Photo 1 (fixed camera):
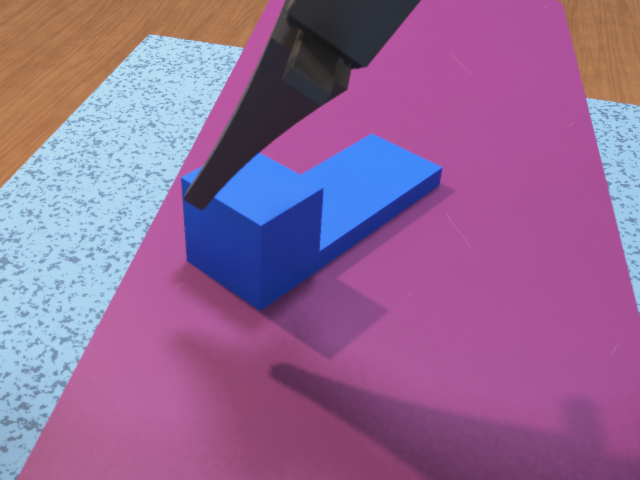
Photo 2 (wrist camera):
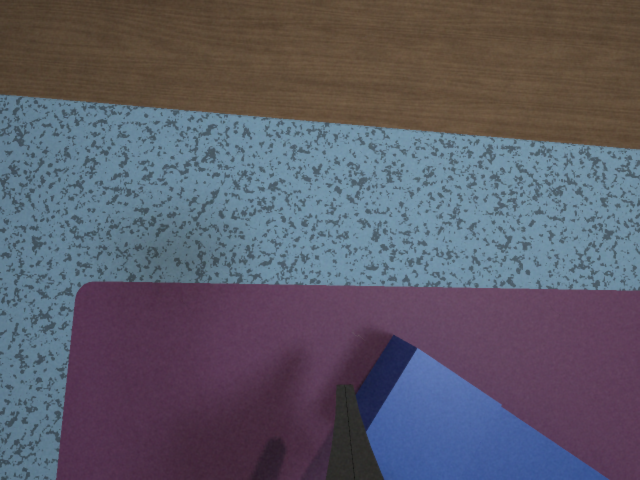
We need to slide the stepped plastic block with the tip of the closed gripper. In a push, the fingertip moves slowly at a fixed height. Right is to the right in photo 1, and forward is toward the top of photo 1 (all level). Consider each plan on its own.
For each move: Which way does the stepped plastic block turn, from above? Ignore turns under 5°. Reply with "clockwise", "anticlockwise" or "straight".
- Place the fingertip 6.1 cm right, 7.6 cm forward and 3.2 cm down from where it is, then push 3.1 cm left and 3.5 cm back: straight
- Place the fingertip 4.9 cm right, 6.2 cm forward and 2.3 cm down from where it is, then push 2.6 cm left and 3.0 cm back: straight
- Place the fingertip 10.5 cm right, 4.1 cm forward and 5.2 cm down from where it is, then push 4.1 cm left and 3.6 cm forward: anticlockwise
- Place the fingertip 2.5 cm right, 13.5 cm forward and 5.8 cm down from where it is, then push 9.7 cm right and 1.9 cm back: clockwise
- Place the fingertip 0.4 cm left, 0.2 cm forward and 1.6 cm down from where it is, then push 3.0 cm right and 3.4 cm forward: straight
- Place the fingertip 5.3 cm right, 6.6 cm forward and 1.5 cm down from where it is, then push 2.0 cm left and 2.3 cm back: straight
